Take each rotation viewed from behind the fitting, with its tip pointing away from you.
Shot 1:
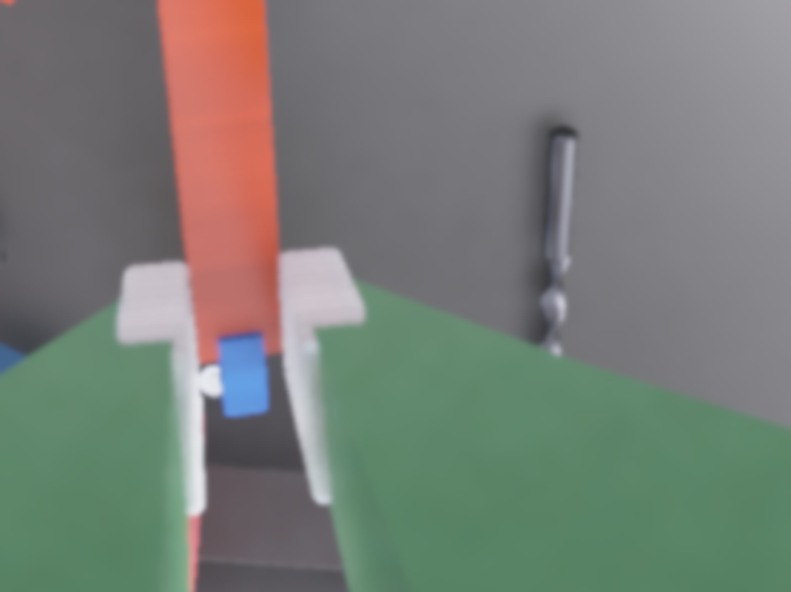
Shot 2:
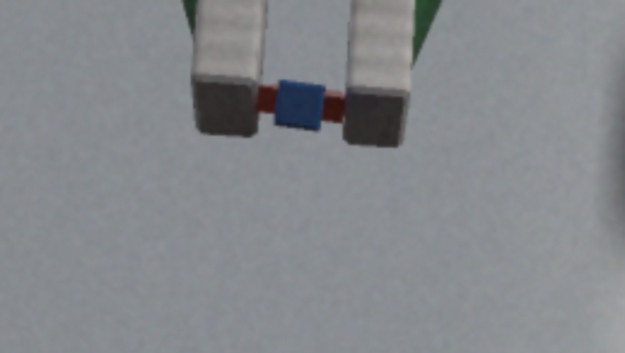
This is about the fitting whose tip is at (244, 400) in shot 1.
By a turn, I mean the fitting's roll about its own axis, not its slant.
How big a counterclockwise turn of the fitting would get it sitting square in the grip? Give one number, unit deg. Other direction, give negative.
-4

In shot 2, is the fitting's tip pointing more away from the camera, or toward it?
toward
